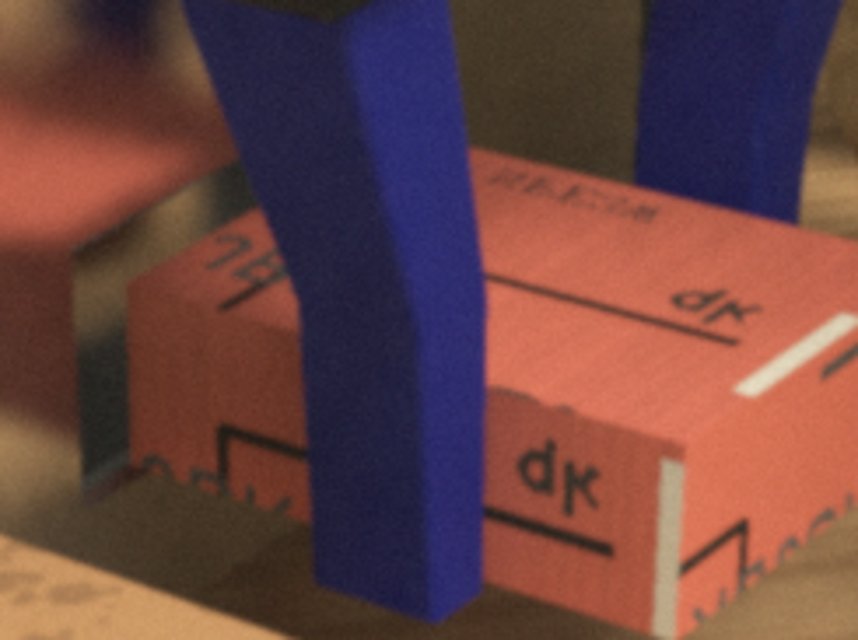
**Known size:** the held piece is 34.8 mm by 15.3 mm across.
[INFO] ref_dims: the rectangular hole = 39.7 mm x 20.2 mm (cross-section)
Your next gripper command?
It's lined up and straight, so slide it straight in.

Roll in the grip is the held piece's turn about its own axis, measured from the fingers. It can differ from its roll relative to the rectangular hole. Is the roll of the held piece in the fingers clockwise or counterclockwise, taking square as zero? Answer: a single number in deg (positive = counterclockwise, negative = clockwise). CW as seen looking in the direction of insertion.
0.0

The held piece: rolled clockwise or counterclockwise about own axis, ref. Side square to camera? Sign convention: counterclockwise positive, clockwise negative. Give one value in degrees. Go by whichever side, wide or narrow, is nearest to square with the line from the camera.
29.9
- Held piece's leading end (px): (267, 293)
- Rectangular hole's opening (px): (243, 287)
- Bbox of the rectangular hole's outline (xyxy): [80, 85, 391, 497]
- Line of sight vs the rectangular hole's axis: 56.5°
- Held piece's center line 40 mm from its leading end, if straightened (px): (715, 421)
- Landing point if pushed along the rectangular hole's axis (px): (243, 287)
